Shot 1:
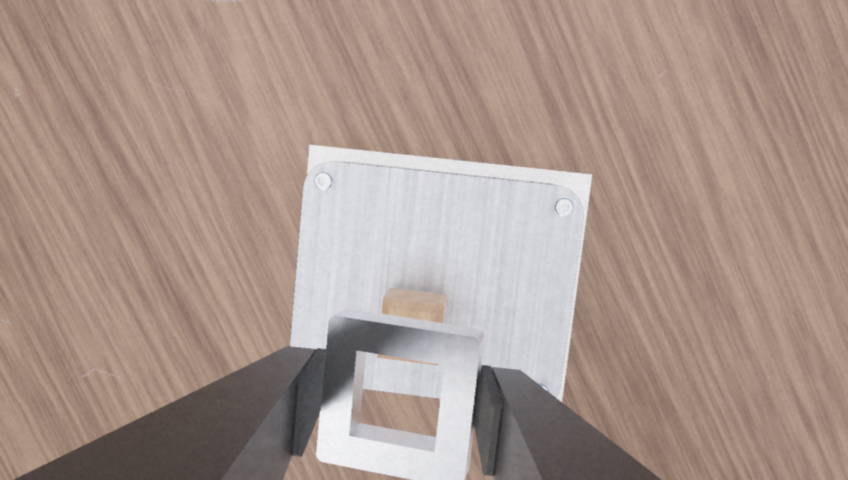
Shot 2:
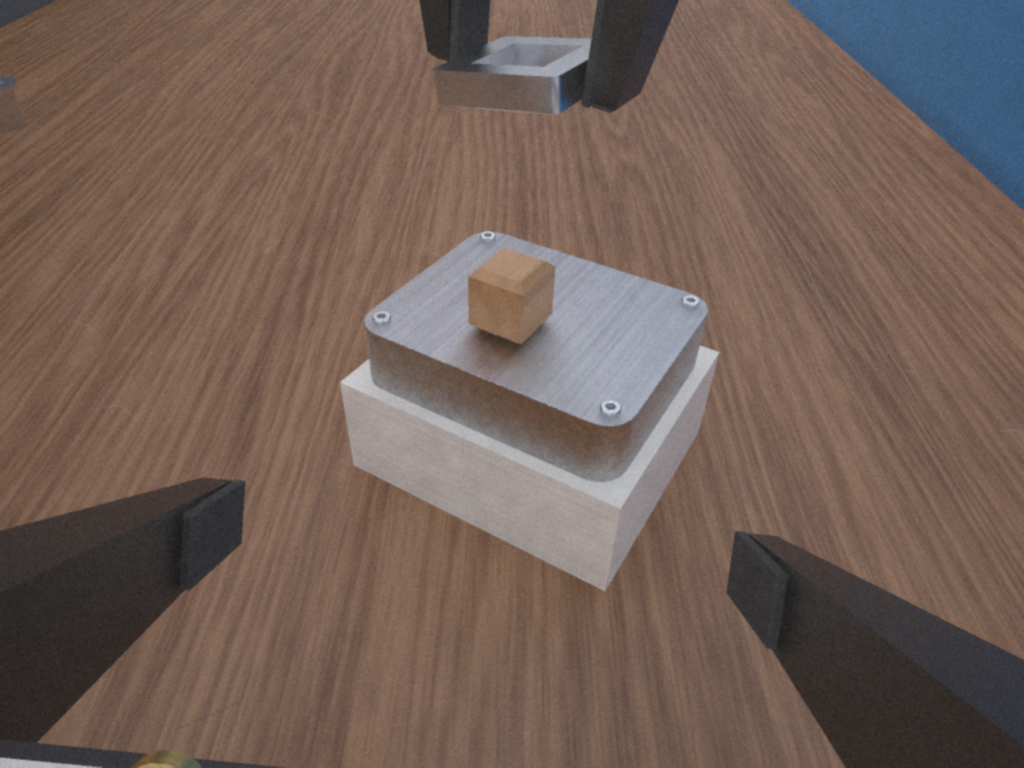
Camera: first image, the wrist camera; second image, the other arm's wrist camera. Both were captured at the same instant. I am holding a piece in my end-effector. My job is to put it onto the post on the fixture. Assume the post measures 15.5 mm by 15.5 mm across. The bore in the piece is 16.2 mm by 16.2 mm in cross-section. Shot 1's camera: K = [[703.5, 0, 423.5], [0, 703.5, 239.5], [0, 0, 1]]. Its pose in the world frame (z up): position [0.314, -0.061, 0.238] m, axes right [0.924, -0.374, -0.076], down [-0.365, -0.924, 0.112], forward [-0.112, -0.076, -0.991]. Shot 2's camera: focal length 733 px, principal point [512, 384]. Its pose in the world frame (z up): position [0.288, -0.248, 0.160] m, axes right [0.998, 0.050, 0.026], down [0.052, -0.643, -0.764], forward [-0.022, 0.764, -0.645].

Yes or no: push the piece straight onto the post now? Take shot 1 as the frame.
No. Swing the piece's rear end 8 degrees right, pivoting on its leading end. Shift the piece 3.0 mm left. Then guide it straight on.
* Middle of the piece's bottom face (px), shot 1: [404, 389]
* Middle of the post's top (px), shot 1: [409, 333]
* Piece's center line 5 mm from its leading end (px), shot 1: [397, 398]
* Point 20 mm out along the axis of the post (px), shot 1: [401, 355]
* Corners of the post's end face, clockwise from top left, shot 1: [389, 308], [435, 313], [430, 359], [384, 353]
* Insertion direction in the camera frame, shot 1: [0.08, -0.11, 0.99]
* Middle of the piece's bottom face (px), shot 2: [530, 89]
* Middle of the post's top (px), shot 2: [512, 264]
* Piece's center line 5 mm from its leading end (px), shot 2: [528, 63]
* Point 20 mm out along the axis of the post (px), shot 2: [514, 186]
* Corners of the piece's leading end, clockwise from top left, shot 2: [435, 105], [507, 68], [622, 74], [558, 116]
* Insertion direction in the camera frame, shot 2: [-0.03, 0.76, 0.64]
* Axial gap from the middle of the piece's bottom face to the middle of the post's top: 41.7 mm
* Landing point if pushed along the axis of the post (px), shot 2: [523, 268]
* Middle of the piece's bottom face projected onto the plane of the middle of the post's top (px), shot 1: [421, 335]
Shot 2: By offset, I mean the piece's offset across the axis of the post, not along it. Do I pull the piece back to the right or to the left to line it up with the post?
left
